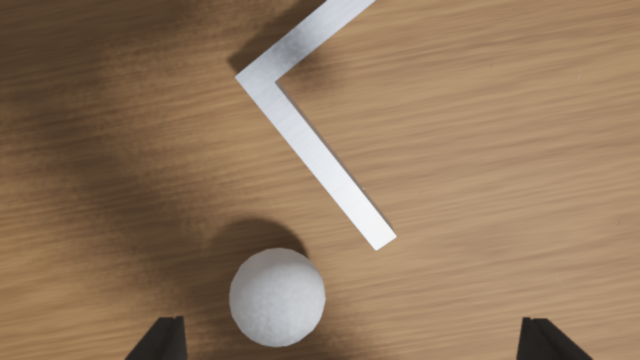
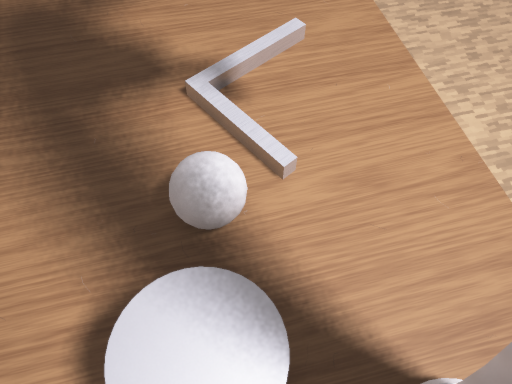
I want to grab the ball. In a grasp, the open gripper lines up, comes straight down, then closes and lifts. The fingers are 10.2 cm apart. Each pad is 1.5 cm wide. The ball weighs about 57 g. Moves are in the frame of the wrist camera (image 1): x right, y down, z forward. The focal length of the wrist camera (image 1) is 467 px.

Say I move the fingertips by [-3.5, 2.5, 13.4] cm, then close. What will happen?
It's held firmly, and lifts cleanly.

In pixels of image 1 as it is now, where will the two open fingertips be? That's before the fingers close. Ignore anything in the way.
[192, 302] and [363, 303]

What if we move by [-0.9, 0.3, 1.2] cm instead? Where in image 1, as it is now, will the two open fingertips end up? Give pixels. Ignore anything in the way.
[169, 333] and [475, 333]

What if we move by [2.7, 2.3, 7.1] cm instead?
[290, 335] and [511, 335]

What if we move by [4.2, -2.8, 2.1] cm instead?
[321, 237] and [612, 237]
